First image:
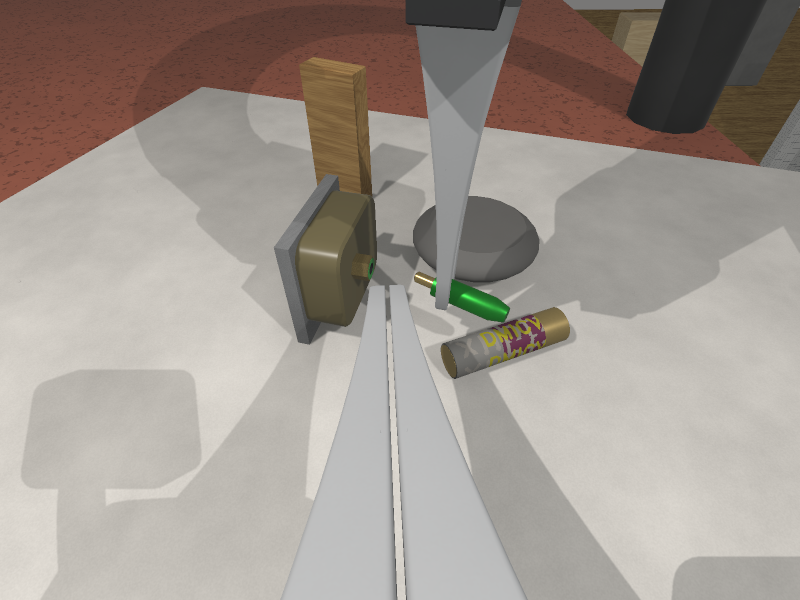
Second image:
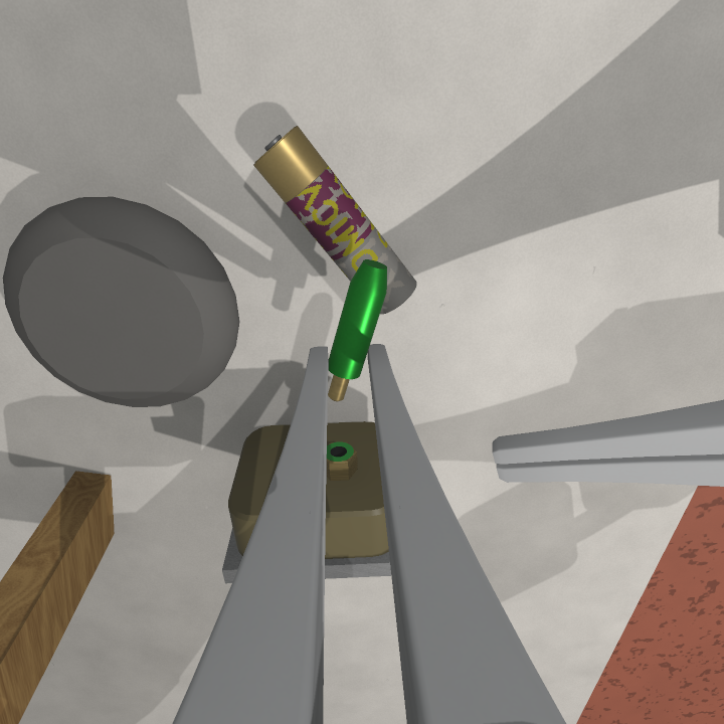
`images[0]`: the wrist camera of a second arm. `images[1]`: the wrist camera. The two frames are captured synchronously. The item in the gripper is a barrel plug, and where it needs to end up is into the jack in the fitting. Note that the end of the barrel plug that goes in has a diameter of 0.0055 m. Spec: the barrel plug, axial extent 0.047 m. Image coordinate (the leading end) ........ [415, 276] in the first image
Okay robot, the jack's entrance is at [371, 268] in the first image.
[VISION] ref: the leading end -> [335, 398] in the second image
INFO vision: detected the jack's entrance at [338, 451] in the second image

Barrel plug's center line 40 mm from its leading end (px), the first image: [492, 308]
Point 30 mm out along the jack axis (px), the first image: [431, 278]
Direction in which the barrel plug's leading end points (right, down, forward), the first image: [-0.85, -0.39, 0.35]
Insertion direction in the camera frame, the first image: [-0.97, -0.17, 0.17]
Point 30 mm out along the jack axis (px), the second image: [333, 378]
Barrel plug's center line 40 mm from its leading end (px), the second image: [368, 286]
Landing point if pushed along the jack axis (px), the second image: [338, 451]
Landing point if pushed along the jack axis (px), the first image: [371, 268]

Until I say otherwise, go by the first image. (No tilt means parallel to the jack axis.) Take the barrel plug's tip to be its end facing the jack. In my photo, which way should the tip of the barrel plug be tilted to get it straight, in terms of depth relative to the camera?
Toward the camera

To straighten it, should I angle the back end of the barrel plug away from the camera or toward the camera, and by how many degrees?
Away from the camera, 11.7 degrees

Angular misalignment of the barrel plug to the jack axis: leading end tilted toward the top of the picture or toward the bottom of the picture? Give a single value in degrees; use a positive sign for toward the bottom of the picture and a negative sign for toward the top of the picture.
-12.9

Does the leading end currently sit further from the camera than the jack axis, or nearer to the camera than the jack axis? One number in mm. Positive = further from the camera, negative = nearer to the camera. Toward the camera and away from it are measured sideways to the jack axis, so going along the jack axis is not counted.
0.1

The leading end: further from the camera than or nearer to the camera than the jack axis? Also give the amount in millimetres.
Further, 0.1 mm
